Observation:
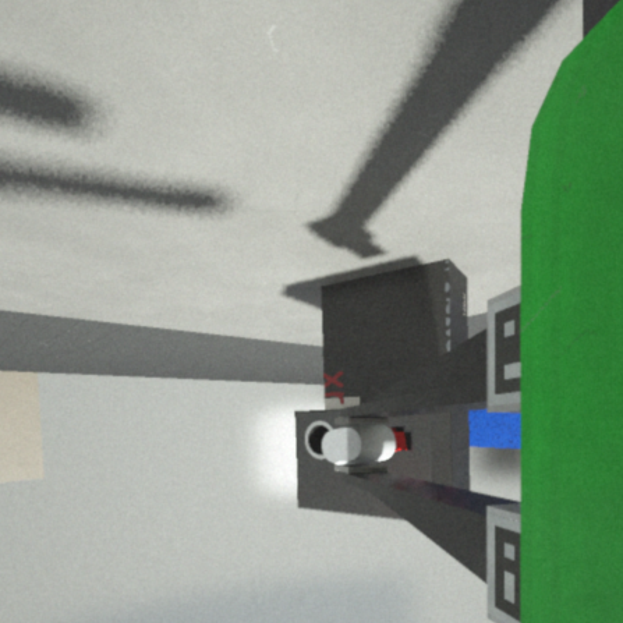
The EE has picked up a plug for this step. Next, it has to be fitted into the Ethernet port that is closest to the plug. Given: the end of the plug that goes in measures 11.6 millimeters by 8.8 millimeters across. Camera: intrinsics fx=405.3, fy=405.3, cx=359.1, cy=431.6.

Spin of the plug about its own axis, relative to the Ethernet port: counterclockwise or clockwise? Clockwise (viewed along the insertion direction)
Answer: counterclockwise
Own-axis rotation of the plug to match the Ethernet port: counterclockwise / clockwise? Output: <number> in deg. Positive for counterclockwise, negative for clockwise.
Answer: -9
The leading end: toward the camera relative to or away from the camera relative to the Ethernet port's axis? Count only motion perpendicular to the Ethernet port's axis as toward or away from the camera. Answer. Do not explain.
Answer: toward
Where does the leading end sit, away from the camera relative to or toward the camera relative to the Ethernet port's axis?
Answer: toward
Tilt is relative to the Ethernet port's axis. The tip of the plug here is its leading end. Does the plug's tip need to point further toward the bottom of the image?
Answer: No
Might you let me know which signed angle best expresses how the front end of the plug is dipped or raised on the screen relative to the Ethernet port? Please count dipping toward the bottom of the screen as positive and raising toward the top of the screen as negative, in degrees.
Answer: +3°
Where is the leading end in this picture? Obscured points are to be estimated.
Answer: x=391, y=442
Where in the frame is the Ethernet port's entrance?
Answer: x=397, y=440
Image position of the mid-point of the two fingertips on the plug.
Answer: x=352, y=443
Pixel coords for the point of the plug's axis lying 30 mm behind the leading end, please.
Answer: x=352, y=444
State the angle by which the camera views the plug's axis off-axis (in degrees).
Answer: 25 degrees
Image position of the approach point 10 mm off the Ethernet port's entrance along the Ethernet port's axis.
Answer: x=387, y=442
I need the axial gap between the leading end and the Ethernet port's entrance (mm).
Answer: 10.2 mm
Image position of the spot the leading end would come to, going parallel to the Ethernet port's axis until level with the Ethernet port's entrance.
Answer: x=402, y=440
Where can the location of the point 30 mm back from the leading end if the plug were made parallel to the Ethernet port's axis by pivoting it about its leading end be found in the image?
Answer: x=352, y=449
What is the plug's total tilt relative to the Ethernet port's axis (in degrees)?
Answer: 3 degrees
